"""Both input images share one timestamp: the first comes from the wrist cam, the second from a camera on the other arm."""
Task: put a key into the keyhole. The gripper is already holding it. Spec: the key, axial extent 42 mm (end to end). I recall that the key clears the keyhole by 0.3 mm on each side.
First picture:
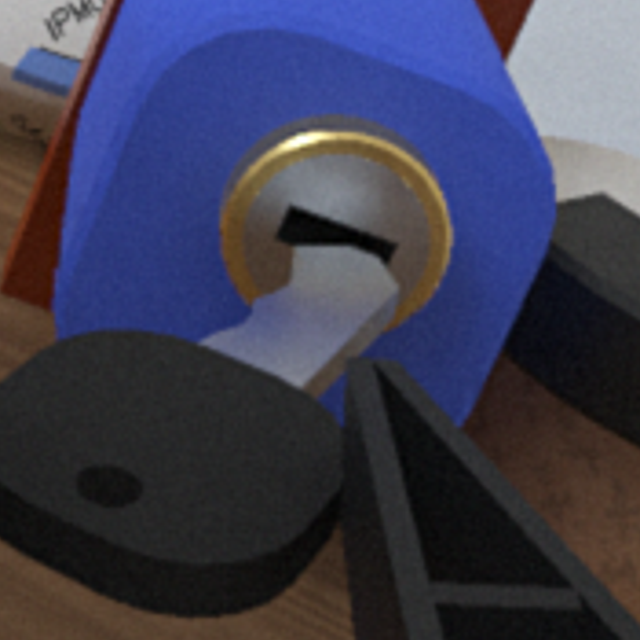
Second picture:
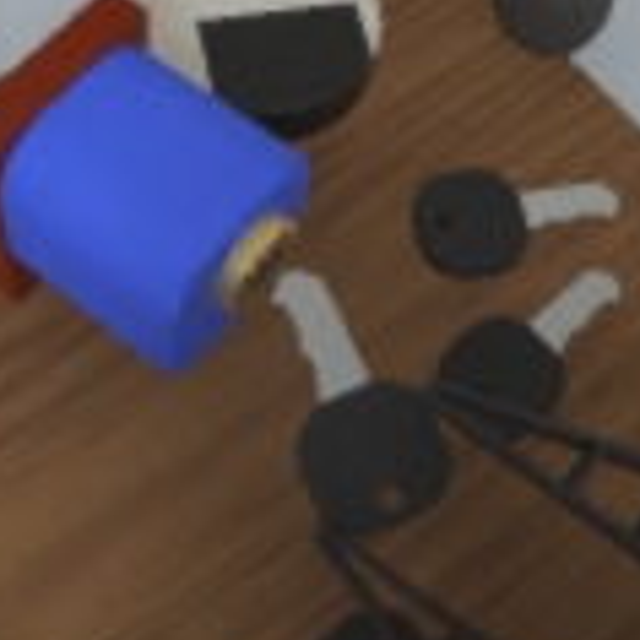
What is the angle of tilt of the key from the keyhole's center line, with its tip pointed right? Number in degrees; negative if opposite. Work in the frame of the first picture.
+27.7
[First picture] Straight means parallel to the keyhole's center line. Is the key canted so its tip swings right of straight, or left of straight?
Right
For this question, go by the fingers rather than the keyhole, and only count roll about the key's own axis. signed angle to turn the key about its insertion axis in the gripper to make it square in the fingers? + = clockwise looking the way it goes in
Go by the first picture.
-6.7°
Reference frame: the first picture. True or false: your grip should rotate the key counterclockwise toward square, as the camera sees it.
True
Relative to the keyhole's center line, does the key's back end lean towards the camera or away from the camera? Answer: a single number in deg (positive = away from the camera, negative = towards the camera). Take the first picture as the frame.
-6.8
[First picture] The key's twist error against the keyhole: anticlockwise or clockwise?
The twist error is anticlockwise.
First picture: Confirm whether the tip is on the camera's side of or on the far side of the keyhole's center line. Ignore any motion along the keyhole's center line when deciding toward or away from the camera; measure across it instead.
Far side
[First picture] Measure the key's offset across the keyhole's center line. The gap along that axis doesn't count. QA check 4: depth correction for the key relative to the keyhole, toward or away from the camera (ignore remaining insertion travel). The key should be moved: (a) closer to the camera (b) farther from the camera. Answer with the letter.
a
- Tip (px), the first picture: (359, 267)
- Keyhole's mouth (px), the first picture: (335, 241)
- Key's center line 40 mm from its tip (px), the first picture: (83, 533)
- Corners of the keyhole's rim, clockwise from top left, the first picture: (289, 203), (398, 243), (382, 279), (273, 239)
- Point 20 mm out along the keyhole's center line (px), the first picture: (360, 374)
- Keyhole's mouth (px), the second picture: (265, 270)
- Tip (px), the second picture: (288, 274)
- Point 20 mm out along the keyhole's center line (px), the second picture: (370, 345)
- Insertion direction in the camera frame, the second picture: [-0.75, -0.54, 0.38]
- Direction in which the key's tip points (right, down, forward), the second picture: [-0.37, -0.85, 0.37]
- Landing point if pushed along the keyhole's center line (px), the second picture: (272, 262)
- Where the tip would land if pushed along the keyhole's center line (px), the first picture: (355, 248)
